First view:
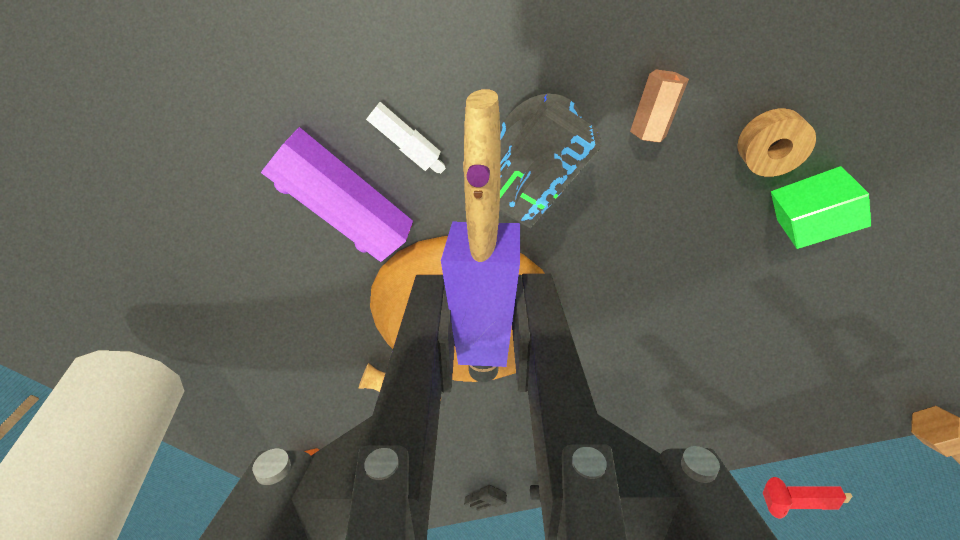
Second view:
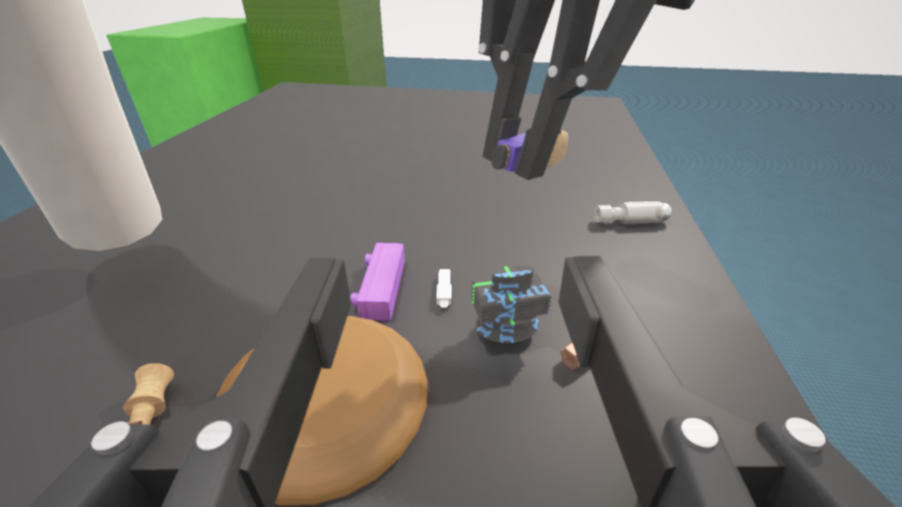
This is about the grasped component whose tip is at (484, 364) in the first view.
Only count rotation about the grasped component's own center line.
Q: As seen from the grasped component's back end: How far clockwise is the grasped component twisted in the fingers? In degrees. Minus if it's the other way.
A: 4

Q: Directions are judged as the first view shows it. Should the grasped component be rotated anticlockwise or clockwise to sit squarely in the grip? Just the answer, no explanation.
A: anticlockwise

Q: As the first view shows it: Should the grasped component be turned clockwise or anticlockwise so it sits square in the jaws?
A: anticlockwise

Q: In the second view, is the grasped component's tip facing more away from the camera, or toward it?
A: toward
